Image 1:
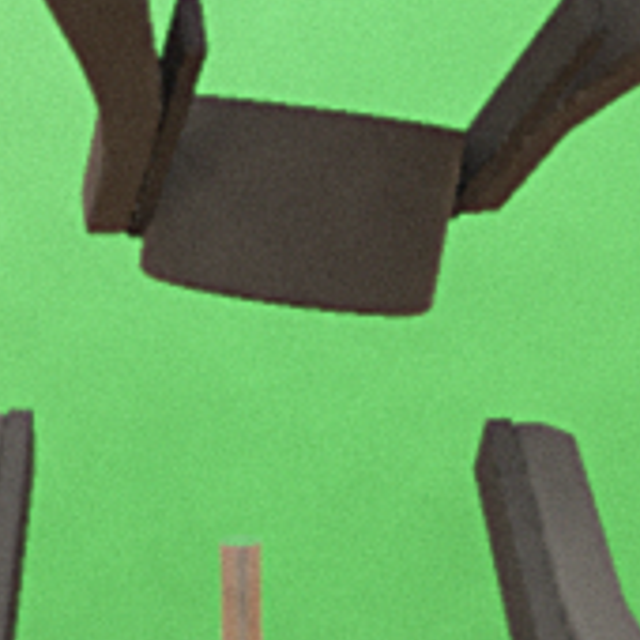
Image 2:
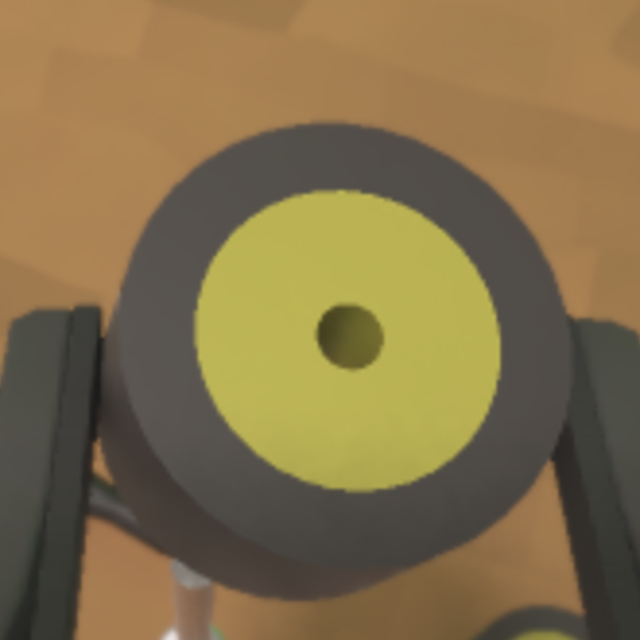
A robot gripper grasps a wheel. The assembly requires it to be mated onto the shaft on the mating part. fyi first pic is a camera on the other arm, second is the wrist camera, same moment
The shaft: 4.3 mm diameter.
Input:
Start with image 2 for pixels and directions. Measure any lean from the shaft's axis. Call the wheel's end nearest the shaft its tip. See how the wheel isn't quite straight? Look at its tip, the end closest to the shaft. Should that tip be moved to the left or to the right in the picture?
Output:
Right
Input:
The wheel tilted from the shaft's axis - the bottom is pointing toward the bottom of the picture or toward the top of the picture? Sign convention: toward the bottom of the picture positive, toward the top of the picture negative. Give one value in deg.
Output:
-3
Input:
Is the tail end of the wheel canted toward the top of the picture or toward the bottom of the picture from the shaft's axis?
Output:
down
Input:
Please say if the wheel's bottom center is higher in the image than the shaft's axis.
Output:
yes
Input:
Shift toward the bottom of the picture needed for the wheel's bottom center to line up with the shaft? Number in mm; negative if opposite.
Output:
7.9
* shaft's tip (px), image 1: (240, 540)
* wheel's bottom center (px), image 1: (283, 292)
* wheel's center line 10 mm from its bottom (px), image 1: (298, 194)
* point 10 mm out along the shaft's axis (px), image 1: (238, 444)
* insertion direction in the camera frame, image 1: [0.04, 0.97, 0.23]
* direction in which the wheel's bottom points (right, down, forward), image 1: [-0.13, 0.96, 0.25]
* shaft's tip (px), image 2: (194, 565)
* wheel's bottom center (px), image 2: (288, 405)
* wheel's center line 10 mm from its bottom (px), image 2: (319, 370)
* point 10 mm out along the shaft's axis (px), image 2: (194, 543)
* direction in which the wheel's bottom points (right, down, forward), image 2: [-0.14, 0.26, 0.96]
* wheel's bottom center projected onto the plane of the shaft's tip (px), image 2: (271, 481)
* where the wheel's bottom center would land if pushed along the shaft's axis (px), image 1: (284, 516)
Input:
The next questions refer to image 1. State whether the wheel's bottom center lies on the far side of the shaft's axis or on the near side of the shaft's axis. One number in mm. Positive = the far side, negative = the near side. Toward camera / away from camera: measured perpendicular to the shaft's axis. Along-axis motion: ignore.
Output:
9.7
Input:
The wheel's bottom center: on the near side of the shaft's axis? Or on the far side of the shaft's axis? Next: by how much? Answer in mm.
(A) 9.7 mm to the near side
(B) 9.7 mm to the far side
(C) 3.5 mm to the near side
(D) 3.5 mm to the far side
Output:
B
